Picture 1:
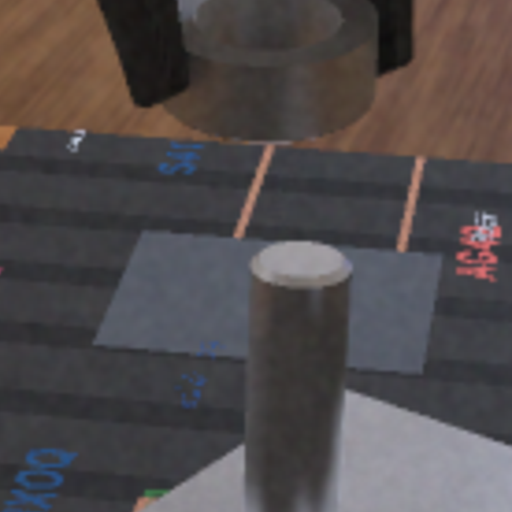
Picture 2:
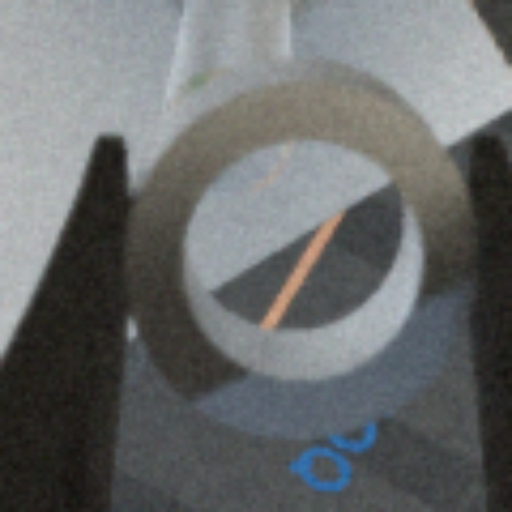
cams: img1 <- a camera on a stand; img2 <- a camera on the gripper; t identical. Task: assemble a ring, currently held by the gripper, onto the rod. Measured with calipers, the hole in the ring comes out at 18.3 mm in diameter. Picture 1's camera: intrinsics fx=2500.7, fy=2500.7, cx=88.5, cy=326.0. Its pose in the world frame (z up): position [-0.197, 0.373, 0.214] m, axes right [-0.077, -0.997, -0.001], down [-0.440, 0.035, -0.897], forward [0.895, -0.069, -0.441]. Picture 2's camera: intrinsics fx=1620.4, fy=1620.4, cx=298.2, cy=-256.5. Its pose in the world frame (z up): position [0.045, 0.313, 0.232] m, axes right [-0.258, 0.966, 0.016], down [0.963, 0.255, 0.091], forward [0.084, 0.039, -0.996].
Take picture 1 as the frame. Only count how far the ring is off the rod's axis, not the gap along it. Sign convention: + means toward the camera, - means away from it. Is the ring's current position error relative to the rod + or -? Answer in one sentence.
The error is +.
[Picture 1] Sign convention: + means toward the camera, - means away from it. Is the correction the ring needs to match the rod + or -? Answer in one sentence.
The correction is -.
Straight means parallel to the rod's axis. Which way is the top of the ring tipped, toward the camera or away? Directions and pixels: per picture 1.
toward
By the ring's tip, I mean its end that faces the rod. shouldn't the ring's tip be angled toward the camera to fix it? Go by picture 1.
yes
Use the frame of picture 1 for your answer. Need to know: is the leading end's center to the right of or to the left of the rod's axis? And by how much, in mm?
left, 5 mm
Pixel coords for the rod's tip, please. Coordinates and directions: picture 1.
(301, 258)
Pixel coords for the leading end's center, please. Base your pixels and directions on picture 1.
(266, 93)
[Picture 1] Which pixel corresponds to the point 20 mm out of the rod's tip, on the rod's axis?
(307, 115)
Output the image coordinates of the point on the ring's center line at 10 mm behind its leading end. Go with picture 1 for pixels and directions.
(267, 20)
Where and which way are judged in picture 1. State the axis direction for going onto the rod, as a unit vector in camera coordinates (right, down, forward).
[0.00, 0.90, 0.44]
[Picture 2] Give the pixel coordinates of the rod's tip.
(226, 137)
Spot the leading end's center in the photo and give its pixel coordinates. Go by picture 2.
(294, 220)
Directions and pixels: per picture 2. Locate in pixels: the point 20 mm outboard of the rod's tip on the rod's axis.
(219, 216)
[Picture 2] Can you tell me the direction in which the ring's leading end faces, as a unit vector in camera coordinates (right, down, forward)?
[-0.07, 0.00, 1.00]
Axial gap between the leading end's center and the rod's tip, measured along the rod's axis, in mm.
24 mm
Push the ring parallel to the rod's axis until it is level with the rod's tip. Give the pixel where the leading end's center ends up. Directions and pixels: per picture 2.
(290, 125)
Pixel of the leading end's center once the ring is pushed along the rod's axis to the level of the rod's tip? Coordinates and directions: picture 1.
(260, 269)
